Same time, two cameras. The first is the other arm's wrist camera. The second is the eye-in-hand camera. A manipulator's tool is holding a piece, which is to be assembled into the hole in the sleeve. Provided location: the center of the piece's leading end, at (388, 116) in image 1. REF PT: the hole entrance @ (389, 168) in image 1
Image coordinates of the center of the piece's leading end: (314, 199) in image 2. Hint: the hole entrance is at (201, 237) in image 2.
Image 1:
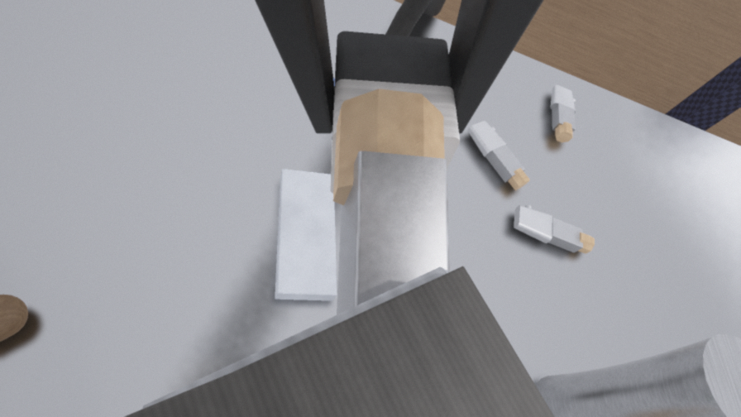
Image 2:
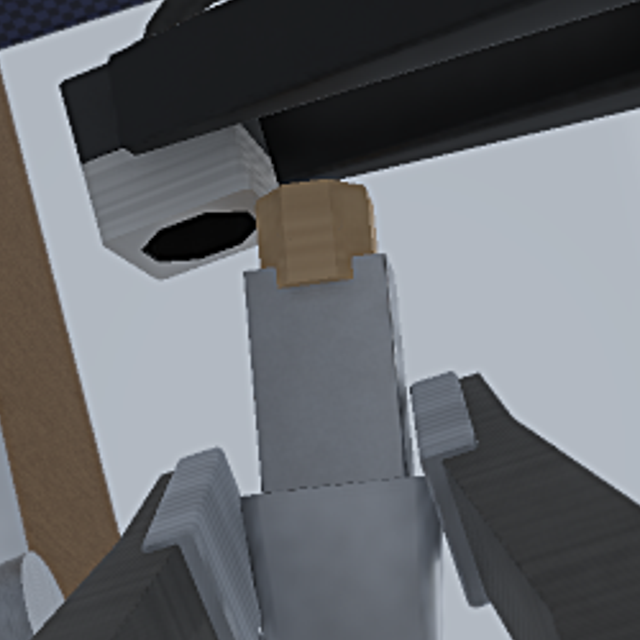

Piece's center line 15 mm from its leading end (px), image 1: (387, 208)
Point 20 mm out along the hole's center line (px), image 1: (393, 267)
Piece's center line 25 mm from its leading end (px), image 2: (330, 377)
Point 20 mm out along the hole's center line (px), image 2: (239, 369)
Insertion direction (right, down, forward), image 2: [-0.29, -0.95, 0.15]
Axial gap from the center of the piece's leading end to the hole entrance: 1.6 mm
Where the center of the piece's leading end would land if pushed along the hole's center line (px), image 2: (311, 189)
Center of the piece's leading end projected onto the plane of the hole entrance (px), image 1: (388, 108)

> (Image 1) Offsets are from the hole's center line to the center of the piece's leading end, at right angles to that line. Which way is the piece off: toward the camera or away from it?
Toward the camera, 17.7 mm.

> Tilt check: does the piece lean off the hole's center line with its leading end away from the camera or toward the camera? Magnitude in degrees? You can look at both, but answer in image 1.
Toward, 11°

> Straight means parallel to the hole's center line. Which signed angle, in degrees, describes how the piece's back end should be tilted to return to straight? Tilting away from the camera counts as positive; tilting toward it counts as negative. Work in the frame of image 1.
-11°

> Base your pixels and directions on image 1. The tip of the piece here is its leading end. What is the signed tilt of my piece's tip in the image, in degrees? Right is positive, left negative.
3°

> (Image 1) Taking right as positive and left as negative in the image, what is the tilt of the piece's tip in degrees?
3°
